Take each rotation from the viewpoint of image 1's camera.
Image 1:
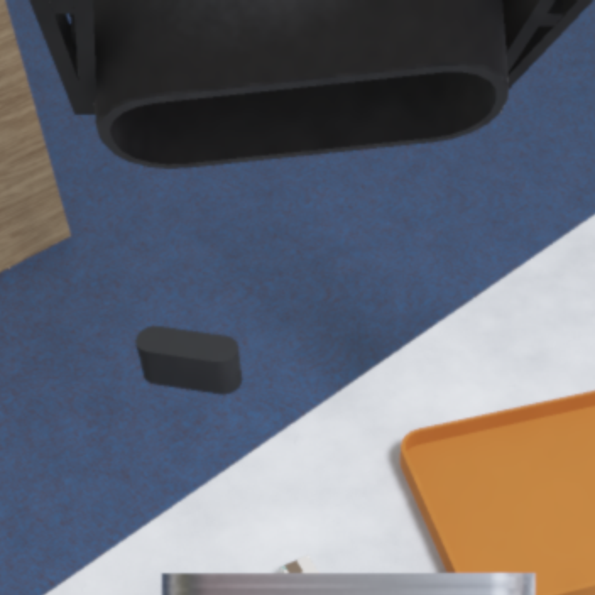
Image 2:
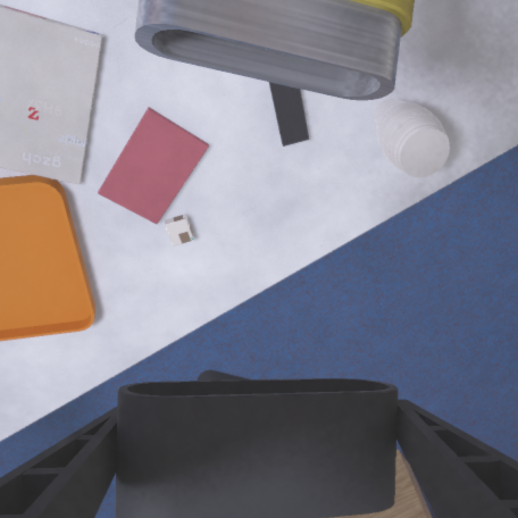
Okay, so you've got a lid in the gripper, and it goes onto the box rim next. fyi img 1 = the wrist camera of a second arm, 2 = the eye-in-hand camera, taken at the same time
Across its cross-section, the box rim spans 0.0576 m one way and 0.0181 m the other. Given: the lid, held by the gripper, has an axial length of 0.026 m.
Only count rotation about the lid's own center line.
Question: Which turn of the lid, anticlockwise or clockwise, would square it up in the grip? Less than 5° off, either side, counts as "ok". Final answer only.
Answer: Clockwise
